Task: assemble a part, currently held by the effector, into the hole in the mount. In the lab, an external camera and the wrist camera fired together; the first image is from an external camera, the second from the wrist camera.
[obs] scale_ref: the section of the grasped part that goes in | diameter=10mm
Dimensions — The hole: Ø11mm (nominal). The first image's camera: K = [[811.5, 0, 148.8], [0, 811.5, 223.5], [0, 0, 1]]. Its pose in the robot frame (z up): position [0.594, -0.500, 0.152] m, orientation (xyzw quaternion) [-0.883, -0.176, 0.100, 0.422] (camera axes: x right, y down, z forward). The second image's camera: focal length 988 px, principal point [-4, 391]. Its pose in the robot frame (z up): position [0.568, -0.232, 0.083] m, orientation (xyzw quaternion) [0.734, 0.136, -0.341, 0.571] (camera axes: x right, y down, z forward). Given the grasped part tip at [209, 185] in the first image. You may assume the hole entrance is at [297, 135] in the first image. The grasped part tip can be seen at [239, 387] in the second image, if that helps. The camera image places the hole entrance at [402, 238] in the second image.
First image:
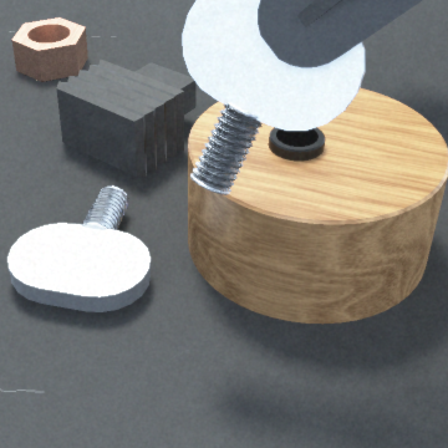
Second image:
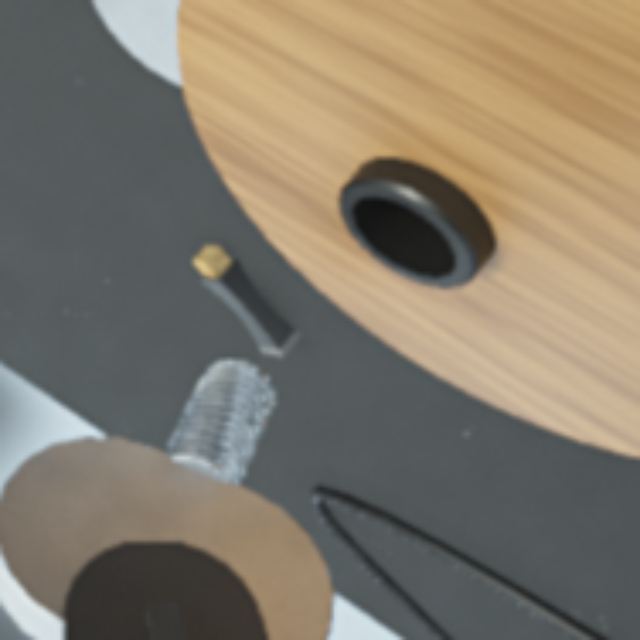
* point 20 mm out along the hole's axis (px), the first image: [304, 66]
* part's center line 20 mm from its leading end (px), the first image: [248, 103]
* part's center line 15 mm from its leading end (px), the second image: [203, 464]
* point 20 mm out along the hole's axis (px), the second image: [268, 398]
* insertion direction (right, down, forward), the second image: [0.66, -0.75, 0.12]
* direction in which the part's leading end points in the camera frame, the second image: [0.45, -0.64, 0.62]
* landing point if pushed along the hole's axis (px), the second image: [281, 337]
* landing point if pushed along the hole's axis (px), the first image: [208, 216]
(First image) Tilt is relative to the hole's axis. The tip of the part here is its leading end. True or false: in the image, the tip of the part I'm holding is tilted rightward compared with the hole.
False
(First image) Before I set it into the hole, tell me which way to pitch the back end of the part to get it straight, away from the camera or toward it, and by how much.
Toward the camera by 24°
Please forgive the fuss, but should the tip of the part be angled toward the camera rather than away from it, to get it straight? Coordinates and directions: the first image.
No
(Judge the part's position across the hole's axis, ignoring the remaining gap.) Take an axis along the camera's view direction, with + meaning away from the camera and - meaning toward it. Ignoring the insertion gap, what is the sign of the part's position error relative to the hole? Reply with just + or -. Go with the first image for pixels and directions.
-
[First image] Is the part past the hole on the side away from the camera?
No
